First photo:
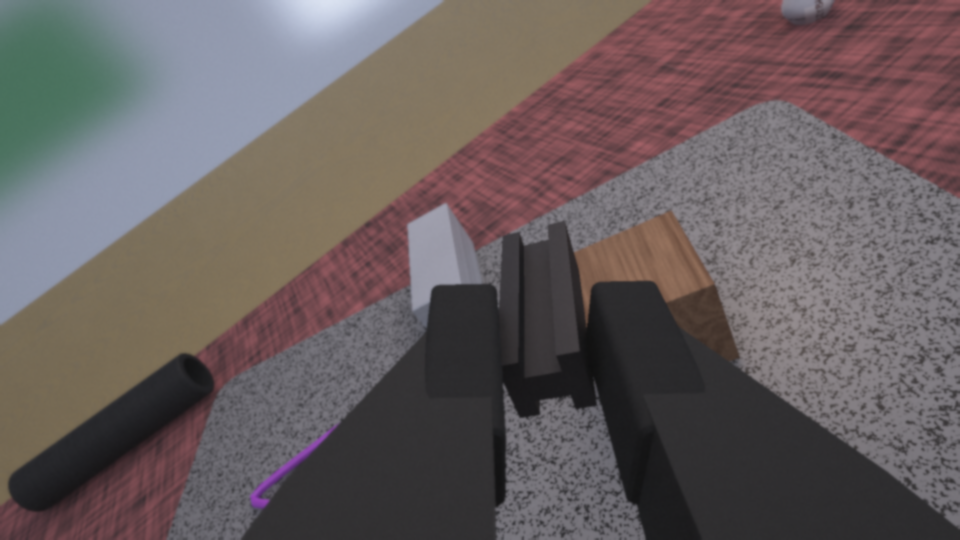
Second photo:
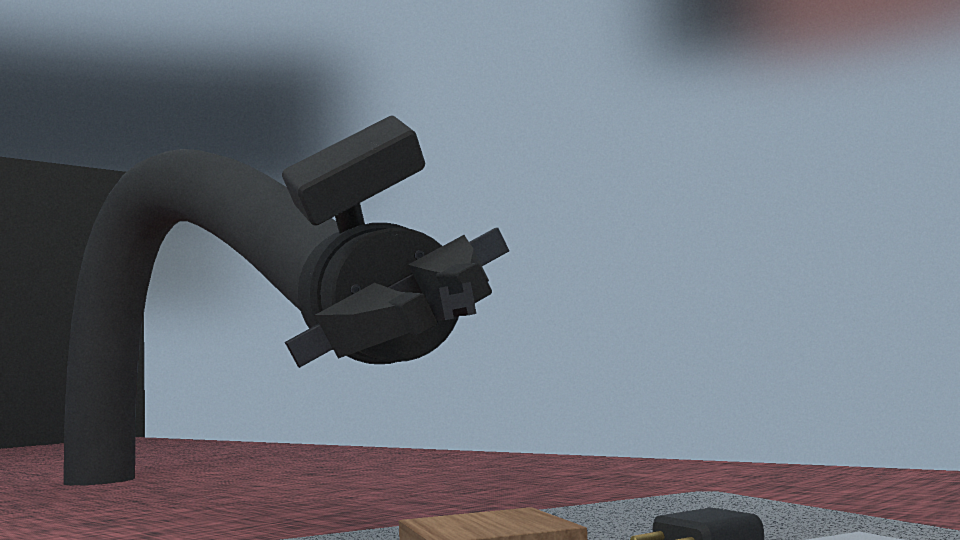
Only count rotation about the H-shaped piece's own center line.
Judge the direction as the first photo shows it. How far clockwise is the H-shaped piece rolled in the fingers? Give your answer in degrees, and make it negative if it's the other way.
-17.9
